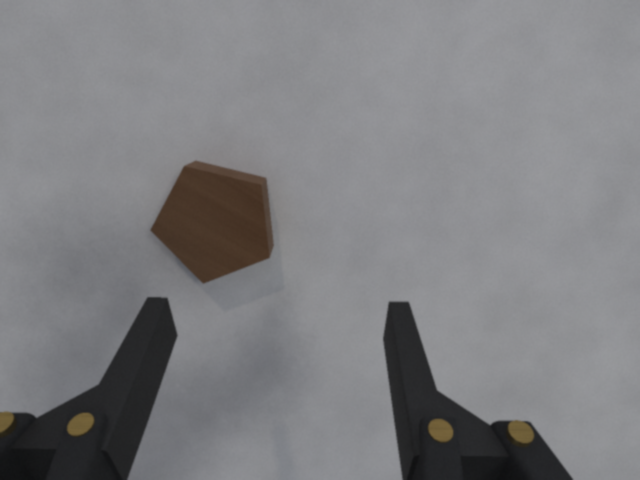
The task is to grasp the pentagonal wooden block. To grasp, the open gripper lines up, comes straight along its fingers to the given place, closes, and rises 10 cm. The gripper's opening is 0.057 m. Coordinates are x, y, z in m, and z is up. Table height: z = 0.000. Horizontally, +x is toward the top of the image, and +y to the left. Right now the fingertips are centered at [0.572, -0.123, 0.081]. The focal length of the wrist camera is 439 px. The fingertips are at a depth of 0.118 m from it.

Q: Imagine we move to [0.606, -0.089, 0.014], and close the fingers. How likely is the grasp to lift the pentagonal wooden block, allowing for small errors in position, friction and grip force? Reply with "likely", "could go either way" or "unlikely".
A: could go either way

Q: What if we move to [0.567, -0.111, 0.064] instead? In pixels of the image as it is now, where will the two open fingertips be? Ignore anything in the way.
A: [154, 303] and [339, 307]

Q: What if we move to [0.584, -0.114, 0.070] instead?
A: [149, 260] and [350, 264]

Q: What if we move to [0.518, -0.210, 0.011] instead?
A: [425, 351] and [550, 354]

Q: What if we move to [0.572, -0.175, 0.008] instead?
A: [348, 237] and [481, 240]

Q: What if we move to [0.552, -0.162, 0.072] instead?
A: [319, 363] and [508, 366]

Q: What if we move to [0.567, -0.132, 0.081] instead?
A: [208, 333] and [419, 336]

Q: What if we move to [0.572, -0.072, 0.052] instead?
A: [48, 276] and [220, 279]
